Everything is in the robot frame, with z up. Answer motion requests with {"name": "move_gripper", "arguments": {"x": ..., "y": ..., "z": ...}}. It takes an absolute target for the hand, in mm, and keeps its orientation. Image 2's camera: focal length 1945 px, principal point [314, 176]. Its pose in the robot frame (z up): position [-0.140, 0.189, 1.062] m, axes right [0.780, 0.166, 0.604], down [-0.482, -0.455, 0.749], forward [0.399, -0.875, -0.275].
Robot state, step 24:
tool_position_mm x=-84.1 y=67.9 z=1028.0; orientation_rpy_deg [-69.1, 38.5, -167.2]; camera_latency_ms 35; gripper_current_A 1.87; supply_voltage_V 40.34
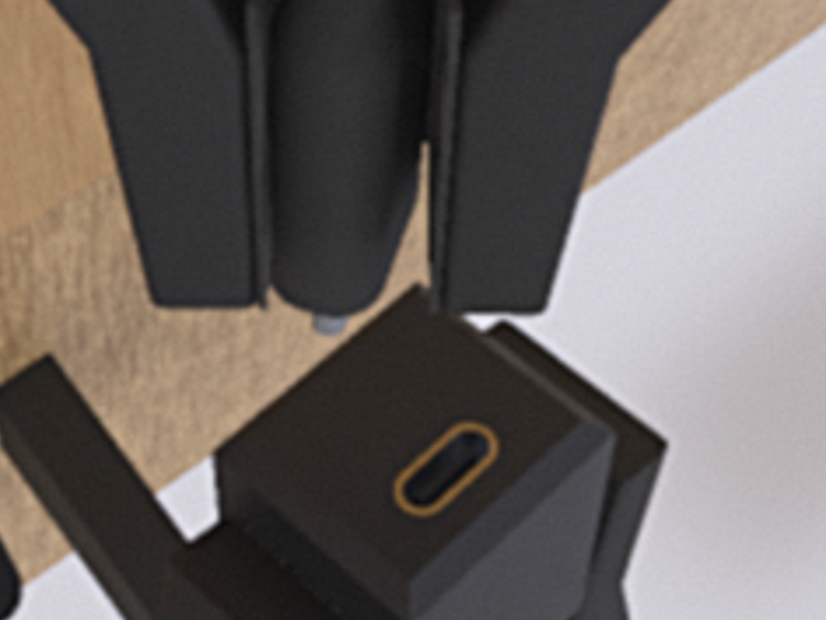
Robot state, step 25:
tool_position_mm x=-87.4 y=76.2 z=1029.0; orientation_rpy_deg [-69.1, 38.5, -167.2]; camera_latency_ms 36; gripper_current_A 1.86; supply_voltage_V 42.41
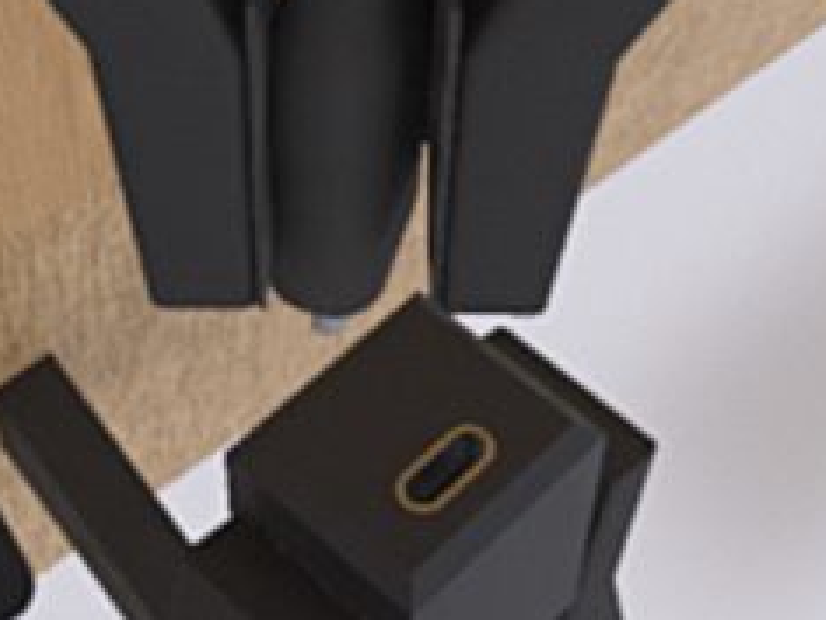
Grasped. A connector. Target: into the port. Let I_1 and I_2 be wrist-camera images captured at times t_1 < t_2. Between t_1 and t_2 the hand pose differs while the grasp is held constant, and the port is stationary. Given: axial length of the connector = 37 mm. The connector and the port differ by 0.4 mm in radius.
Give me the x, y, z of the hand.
x=-87.4 y=76.2 z=1029.0

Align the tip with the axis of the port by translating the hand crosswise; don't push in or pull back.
{"name": "move_gripper", "arguments": {"x": -78.6, "y": 77.1, "z": 1032.2}}

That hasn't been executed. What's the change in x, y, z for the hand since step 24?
x=-3.3 y=8.3 z=1.0

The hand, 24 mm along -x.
{"name": "move_gripper", "arguments": {"x": -111.4, "y": 76.2, "z": 1029.0}}
